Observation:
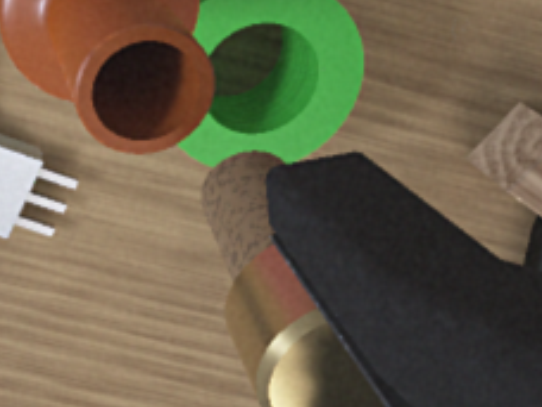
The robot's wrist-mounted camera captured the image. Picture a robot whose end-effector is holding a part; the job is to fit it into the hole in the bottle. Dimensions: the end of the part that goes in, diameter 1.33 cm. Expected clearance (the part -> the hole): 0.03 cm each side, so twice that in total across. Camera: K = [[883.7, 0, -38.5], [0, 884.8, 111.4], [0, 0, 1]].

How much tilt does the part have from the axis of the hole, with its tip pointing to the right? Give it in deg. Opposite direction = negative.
-0.9
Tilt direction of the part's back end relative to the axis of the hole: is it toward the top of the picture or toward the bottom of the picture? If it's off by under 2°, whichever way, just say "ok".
Down
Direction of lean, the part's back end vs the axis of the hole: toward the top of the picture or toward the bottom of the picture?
Down
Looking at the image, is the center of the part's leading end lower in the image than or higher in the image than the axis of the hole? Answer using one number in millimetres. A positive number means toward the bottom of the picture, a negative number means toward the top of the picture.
11.2
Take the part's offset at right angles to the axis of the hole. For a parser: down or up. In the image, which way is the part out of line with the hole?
down
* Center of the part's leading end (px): (247, 190)
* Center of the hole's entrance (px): (145, 91)
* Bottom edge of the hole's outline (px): (141, 140)
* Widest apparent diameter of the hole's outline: 109 px
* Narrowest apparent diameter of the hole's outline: 97 px
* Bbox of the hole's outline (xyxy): [91, 40, 199, 140]
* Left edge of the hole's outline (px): (91, 92)
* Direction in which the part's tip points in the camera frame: [-0.03, -0.46, 0.89]
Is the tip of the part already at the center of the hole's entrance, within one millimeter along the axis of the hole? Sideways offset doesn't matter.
No
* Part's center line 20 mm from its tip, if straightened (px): (305, 277)
